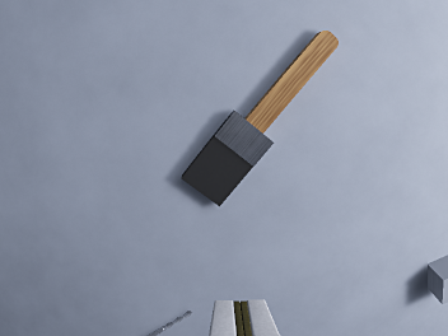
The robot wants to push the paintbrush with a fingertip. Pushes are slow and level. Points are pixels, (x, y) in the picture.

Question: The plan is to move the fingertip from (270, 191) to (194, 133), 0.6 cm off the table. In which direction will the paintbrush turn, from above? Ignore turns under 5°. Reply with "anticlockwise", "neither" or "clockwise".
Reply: clockwise
